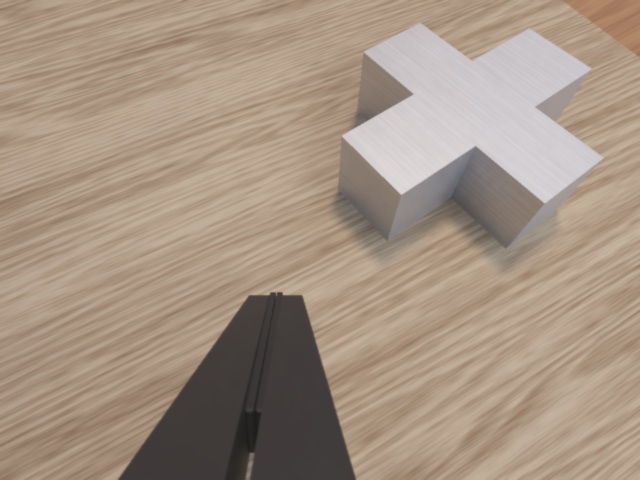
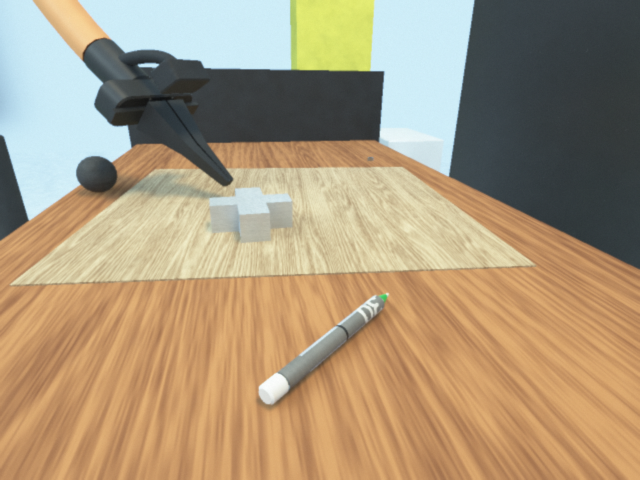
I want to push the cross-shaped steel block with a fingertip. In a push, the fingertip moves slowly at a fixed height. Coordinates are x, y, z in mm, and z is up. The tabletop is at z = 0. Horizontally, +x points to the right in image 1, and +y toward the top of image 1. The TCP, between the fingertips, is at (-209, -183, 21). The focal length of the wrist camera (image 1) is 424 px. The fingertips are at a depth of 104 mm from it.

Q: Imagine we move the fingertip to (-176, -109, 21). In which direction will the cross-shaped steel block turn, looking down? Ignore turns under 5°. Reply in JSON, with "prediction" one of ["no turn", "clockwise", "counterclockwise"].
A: {"prediction": "clockwise"}

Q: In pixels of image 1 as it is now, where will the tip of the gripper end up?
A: (386, 94)

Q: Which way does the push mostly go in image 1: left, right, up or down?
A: up

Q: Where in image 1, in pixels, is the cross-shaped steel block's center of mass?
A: (461, 130)
